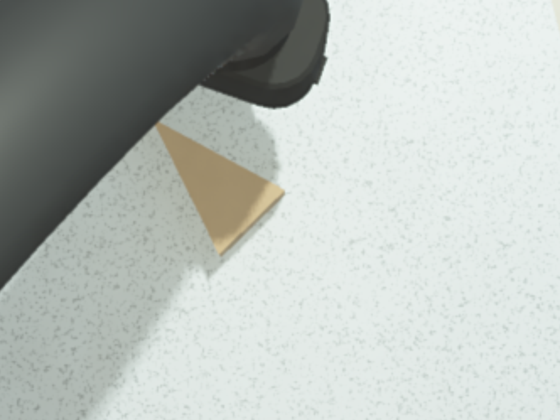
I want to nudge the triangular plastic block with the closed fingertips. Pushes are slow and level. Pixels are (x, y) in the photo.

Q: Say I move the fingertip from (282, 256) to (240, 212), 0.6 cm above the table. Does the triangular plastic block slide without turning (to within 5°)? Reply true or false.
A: true
